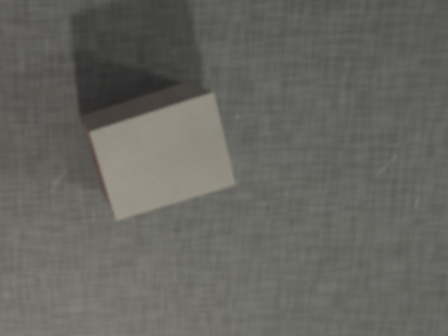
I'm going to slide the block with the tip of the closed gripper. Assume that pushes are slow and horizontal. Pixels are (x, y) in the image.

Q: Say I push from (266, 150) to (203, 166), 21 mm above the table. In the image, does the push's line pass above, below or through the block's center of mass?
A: Below it

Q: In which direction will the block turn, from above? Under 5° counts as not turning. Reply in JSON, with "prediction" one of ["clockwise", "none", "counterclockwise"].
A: {"prediction": "clockwise"}
